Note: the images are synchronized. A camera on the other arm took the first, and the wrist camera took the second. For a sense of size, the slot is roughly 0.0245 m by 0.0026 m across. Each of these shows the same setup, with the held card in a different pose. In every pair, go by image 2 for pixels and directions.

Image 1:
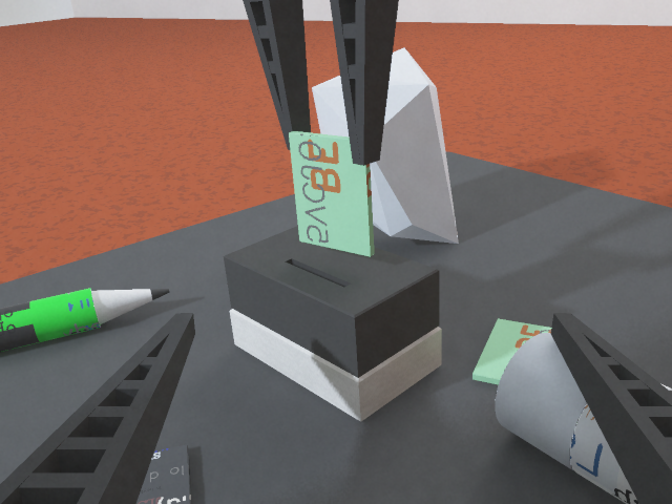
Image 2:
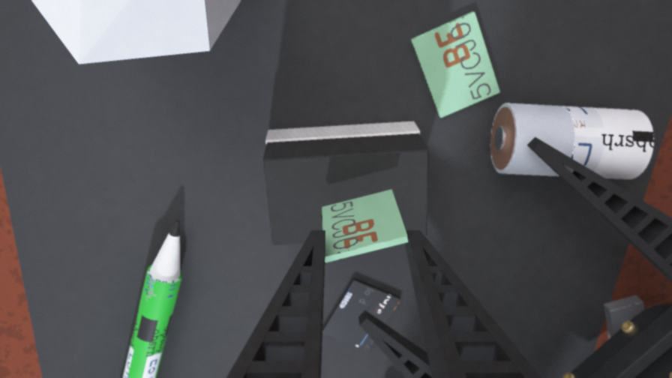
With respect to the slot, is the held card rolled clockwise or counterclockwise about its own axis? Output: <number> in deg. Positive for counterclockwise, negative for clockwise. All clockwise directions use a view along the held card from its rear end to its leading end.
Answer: 12

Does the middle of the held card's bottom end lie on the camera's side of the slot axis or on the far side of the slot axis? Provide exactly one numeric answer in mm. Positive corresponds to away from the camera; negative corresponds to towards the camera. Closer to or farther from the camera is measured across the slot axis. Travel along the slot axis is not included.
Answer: -7.6

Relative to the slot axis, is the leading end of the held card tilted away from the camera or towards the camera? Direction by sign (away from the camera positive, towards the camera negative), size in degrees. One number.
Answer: 0

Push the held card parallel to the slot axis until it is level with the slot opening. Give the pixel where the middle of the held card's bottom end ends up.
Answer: (356, 194)

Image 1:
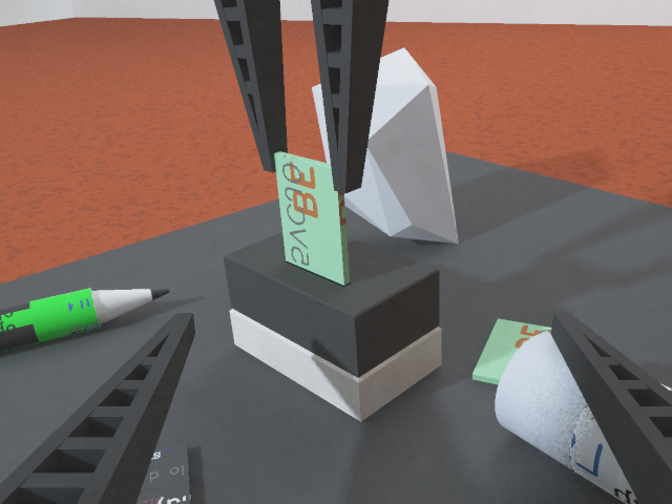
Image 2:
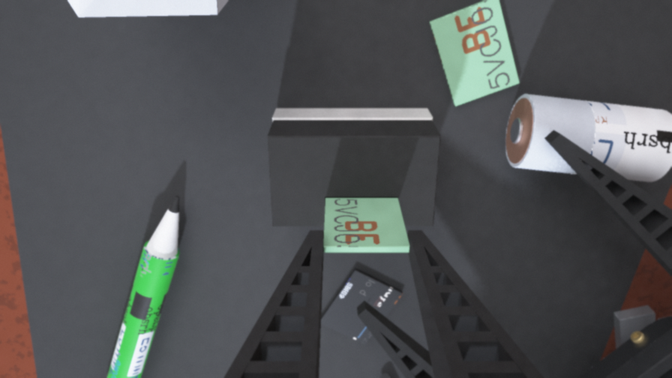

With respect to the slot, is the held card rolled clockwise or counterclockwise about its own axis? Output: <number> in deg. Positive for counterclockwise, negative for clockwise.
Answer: 0

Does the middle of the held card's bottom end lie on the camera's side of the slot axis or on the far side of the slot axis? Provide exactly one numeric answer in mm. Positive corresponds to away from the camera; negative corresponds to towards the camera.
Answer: 0.0

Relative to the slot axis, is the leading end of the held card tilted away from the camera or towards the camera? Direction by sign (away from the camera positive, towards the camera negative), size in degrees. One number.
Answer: 0

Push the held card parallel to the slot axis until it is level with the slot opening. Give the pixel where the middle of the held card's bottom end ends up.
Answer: (361, 200)

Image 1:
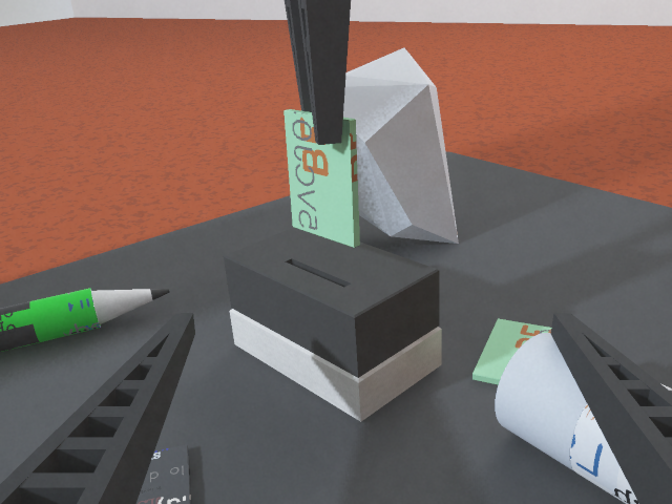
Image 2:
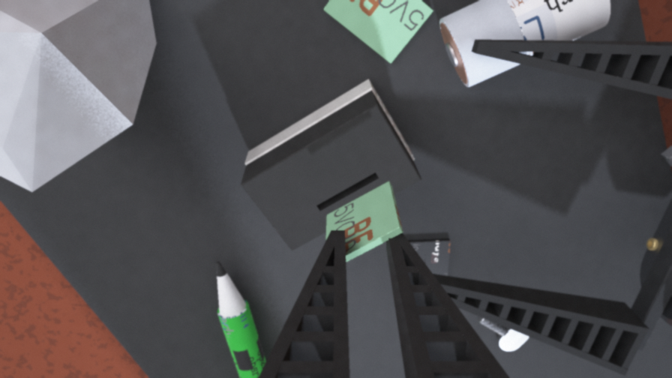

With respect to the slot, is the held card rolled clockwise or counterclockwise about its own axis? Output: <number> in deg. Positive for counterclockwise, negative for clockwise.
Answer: 0

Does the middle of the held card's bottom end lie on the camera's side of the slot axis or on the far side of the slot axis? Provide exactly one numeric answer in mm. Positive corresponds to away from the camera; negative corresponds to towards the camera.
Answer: -2.1

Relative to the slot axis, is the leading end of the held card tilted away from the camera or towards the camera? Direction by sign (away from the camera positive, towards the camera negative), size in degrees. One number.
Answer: 2

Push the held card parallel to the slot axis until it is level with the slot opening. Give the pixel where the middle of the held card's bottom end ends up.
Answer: (356, 185)
